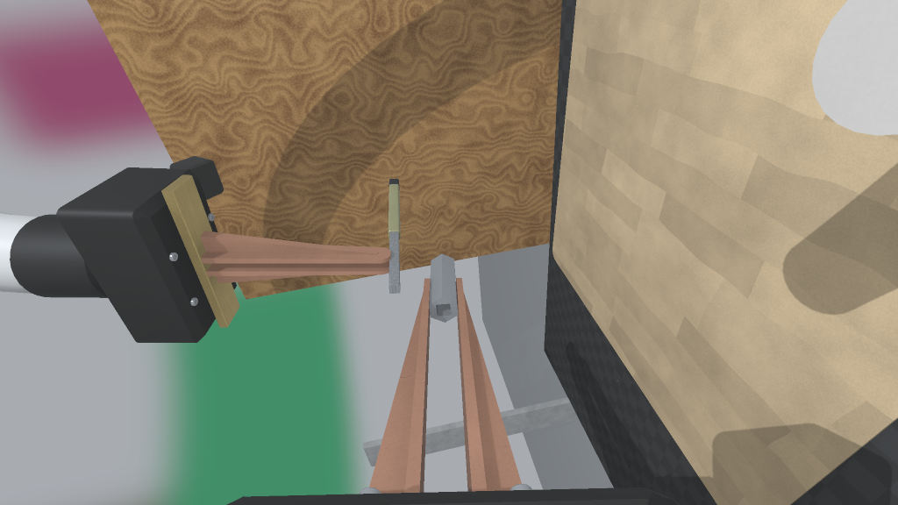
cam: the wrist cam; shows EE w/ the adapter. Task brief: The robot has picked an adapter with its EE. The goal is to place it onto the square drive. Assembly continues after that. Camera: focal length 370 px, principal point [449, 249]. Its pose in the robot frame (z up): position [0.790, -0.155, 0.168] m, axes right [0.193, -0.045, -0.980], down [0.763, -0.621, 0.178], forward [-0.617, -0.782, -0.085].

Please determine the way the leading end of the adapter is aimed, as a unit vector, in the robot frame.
[-0.91, -0.40, -0.14]
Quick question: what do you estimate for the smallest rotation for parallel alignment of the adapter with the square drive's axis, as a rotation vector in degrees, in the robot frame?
[-1, 5, -7]
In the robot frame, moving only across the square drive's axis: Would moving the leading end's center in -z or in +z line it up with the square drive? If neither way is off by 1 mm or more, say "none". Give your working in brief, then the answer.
Move right ≈ -29.2 mm, along [0.07, -0.06, -1.00]
Move away from the camera ≈ 16.2 mm, along [0.27, -0.96, 0.08]
z: -29.2 × -1.0 + 16.2 × 0.08 = 30.5 mm
=> +z
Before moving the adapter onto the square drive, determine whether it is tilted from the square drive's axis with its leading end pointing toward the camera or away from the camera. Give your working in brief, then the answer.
Leading end at [443, 265]
30 mm back along its center line: [443, 295]
If it were straight, that would be at [449, 300]
The difference has a component of 5.4 px toward the camera
At about 1.47 px/mm, that's 5.4 / 1.47 = 3.7 mm
Its rear end leans asin(3.7 / 30) = 7° that way, so its leading end points away from the camera
=> away
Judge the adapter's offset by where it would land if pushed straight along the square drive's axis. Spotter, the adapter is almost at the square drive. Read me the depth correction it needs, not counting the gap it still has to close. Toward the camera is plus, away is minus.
-16.2 mm
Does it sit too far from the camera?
No.
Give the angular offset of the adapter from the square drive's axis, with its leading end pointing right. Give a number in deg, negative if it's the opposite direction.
6
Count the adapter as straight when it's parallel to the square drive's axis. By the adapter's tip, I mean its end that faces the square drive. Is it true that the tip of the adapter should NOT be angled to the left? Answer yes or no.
no
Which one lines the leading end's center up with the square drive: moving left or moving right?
left
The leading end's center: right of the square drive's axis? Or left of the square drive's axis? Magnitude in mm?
right, 29.2 mm
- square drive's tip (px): [394, 289]
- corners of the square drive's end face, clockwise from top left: [388, 285], [399, 285], [400, 293], [389, 293]
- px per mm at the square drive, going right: 1.7
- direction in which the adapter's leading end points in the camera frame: [-0.02, -0.47, 0.88]
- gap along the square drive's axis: 1.5 mm
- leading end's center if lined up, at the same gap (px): [394, 291]
